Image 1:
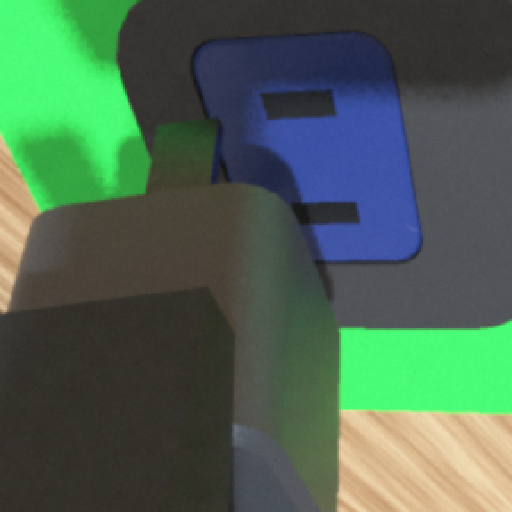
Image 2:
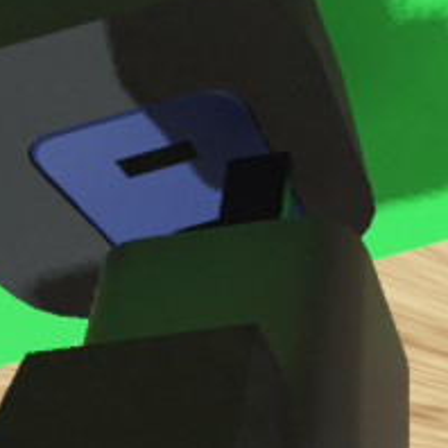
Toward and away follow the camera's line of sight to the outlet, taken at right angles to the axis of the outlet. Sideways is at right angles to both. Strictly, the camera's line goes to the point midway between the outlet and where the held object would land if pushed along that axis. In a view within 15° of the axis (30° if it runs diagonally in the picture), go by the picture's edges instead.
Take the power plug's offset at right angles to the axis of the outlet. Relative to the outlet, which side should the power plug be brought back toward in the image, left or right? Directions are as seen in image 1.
Right
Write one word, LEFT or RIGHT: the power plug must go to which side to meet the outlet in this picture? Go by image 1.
RIGHT
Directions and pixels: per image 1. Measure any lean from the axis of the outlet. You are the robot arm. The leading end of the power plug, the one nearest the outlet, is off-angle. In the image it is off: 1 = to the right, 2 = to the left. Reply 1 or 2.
2
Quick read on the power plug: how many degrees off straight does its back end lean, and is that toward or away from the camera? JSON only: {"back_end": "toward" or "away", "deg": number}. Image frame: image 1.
{"back_end": "away", "deg": 4}
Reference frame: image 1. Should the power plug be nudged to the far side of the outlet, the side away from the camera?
No
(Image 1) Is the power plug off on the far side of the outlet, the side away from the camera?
Yes
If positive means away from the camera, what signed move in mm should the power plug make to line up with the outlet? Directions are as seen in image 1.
-6 mm
